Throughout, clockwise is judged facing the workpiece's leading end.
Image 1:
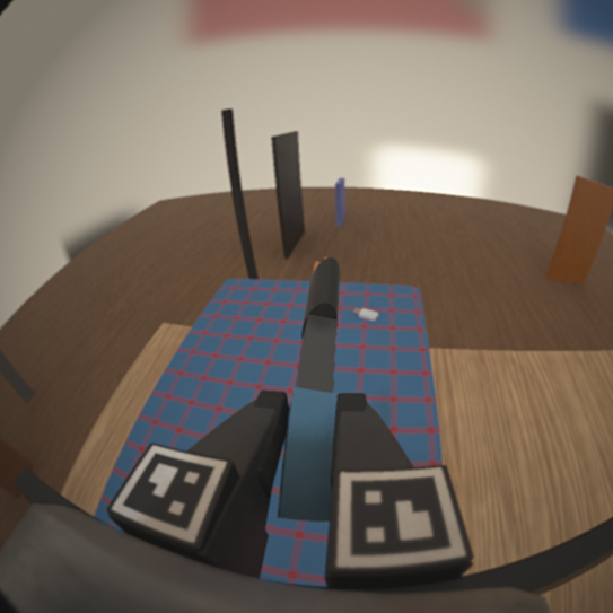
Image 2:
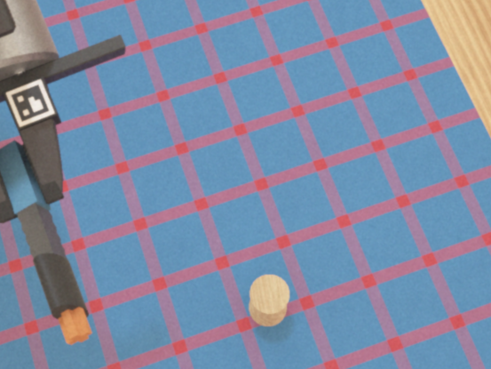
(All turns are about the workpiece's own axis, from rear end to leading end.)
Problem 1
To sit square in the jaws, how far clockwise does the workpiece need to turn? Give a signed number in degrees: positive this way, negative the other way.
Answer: 16
